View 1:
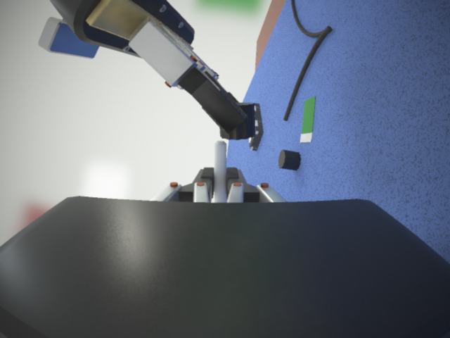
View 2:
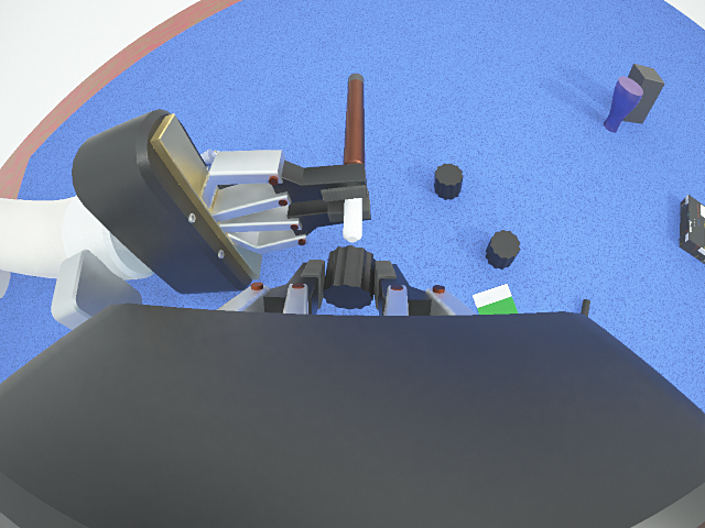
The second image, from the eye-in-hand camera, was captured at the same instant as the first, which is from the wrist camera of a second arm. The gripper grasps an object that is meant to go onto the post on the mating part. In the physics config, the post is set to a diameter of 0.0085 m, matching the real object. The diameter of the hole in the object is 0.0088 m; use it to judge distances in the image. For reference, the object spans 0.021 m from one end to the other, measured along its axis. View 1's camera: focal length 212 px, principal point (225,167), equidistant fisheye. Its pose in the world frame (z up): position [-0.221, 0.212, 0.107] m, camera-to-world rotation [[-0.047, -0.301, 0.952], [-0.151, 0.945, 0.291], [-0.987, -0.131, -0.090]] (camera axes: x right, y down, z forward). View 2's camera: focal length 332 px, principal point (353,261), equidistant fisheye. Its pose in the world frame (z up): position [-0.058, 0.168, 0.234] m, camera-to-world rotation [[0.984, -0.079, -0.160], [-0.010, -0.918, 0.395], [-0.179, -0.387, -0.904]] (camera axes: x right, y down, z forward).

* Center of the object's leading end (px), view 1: (237,135)
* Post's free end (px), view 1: (220,140)
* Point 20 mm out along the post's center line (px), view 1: (220,110)
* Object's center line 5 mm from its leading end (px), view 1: (237,128)
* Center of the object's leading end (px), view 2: (352,260)
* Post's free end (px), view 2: (352,239)
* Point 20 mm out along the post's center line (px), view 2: (351,278)
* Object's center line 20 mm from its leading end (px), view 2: (347,296)
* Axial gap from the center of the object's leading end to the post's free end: 3.9 mm
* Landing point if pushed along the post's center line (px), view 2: (352,253)
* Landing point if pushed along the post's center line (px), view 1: (237,141)
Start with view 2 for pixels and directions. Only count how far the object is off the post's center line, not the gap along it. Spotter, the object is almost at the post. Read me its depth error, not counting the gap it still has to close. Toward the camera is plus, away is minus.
-11.6 mm
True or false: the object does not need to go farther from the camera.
True
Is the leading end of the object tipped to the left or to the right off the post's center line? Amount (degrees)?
Right, 5°
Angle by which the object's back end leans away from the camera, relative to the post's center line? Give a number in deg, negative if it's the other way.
-4
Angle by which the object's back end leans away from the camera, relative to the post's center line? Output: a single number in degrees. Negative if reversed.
-4
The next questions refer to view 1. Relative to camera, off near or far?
Near
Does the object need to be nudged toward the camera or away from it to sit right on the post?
Away from it
